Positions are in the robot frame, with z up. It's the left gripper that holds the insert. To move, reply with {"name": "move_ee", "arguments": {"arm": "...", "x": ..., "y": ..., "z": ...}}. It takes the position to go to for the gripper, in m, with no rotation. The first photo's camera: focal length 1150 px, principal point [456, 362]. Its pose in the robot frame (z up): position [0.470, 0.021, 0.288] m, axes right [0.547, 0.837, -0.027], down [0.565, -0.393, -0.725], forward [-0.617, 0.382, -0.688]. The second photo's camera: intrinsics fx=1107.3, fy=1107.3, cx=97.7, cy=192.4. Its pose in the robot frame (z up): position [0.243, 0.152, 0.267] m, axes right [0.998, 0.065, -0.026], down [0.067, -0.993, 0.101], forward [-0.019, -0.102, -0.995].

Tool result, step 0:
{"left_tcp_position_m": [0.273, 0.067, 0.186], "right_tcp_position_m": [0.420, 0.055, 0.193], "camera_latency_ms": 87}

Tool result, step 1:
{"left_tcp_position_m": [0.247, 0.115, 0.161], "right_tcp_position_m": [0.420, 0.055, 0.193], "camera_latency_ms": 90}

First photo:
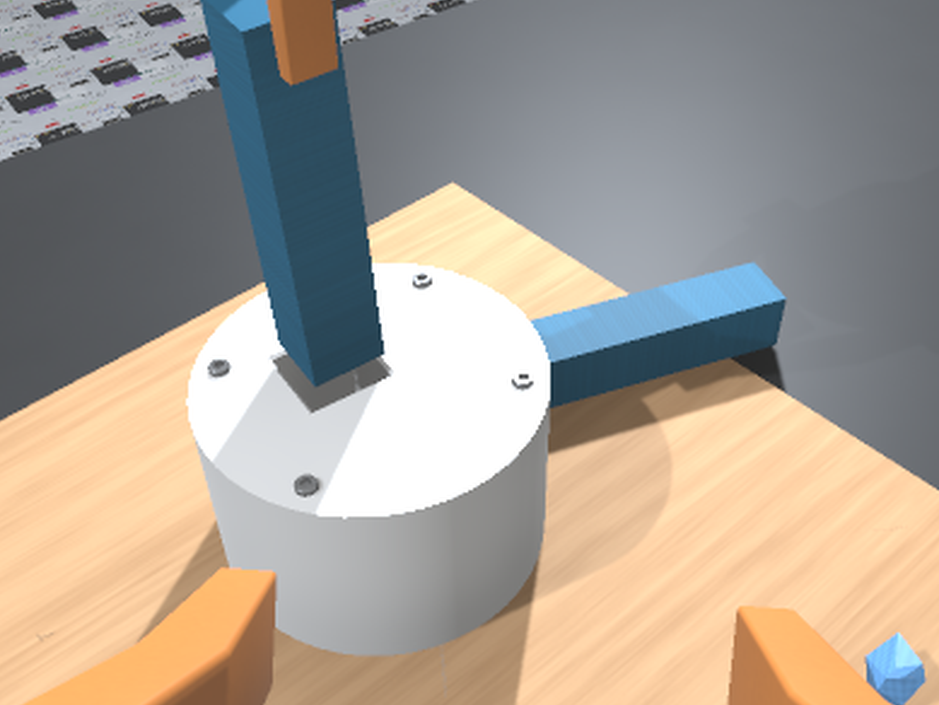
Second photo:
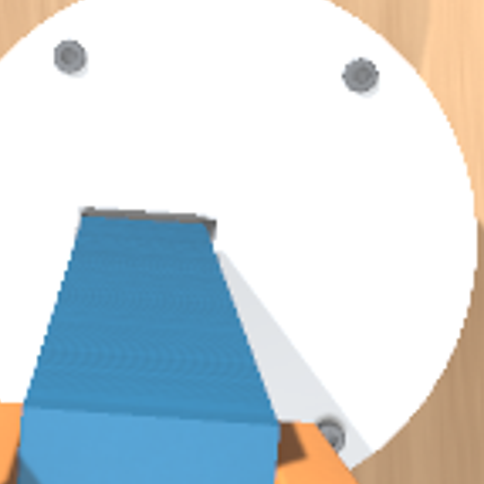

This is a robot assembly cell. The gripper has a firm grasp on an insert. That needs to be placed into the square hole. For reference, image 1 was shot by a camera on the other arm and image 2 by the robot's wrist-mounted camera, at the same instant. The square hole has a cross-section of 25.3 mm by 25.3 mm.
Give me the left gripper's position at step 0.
[0.273, 0.067, 0.186]
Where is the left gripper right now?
[0.247, 0.115, 0.161]
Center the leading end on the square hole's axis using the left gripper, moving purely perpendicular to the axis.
{"name": "move_ee", "arguments": {"arm": "left", "x": 0.248, "y": 0.114, "z": 0.161}}
